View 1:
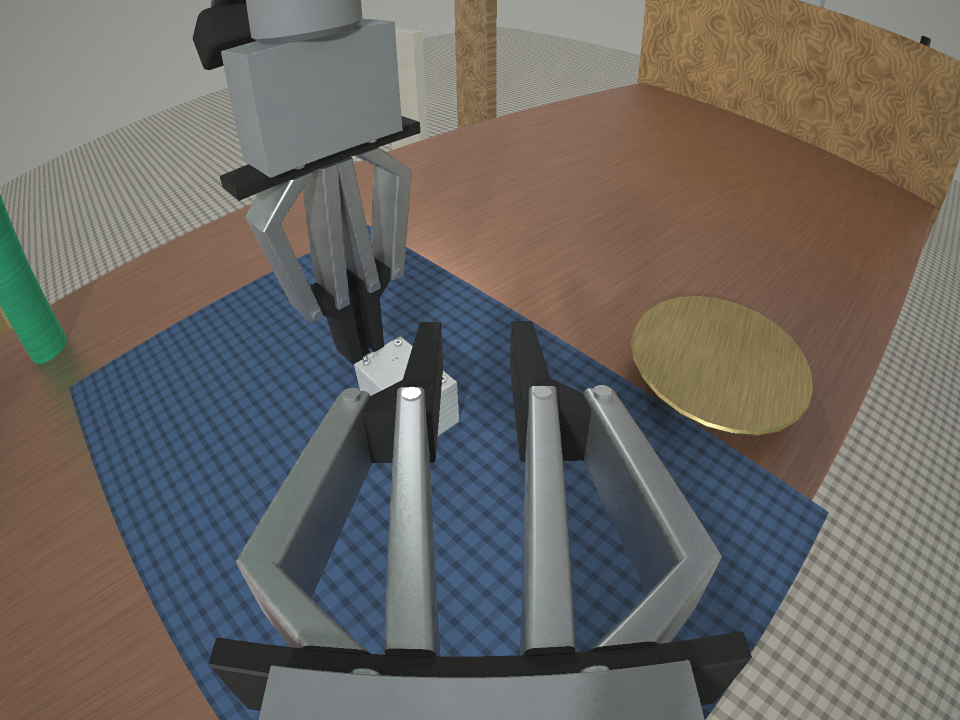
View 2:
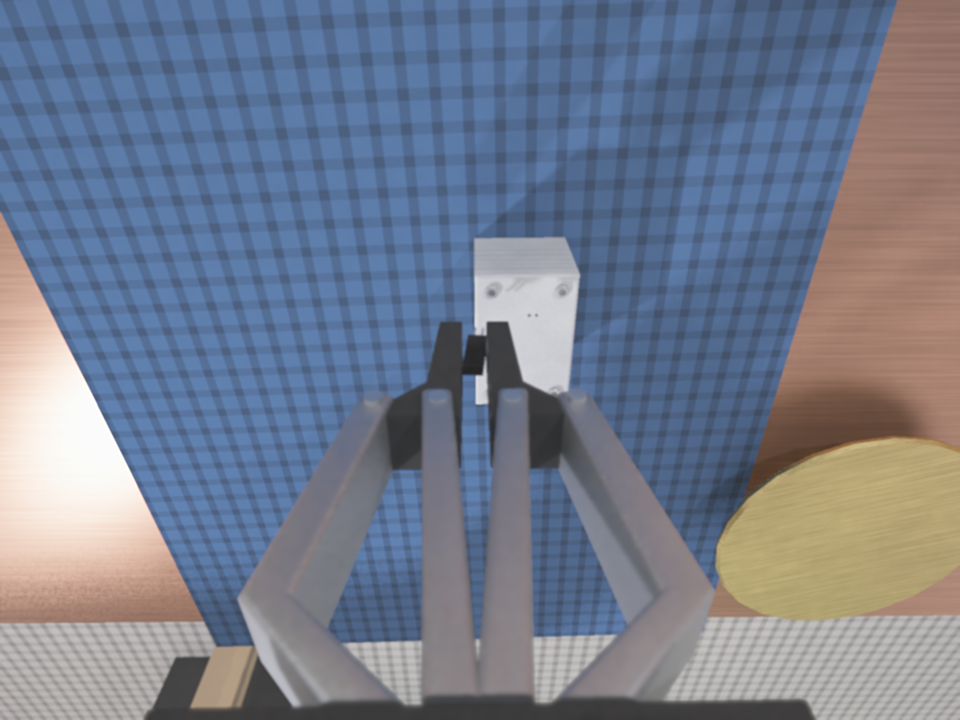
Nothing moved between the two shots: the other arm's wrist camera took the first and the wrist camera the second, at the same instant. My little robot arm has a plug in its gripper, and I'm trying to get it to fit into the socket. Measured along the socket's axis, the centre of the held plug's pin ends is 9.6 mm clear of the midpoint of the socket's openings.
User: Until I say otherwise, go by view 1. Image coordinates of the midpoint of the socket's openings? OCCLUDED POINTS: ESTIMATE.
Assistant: (395, 359)
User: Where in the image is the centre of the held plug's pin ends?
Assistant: (366, 361)
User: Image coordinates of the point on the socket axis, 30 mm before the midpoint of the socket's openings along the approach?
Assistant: (388, 318)
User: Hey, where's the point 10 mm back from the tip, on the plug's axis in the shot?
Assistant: (362, 349)
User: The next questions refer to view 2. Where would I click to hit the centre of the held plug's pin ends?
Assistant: (479, 328)
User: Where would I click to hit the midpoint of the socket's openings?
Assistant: (532, 315)
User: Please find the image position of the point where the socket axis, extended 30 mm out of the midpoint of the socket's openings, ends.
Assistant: (542, 363)
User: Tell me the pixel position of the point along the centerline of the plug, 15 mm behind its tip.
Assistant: (475, 353)
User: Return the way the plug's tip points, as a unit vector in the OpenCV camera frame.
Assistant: [0.08, -0.55, 0.83]
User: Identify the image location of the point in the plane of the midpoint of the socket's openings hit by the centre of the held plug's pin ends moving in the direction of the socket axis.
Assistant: (479, 314)
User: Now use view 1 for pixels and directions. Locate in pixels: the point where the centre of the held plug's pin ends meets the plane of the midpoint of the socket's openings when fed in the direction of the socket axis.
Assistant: (368, 373)
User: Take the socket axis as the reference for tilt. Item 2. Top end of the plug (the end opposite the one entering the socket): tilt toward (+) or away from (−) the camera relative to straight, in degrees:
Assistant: 4°
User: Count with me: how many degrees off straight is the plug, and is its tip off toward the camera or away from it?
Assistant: 4 degrees, away from the camera.
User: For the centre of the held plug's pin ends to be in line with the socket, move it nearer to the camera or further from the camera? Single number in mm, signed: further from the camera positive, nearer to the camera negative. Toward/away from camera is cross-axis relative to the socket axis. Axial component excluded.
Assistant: 8
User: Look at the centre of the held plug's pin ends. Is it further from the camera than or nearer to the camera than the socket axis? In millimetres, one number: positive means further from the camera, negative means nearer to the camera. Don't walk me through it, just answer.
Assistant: -8
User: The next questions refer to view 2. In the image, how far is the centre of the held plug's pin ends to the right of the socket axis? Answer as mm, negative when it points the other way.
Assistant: -18
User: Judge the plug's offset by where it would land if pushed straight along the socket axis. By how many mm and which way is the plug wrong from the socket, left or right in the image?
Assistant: 18 mm left
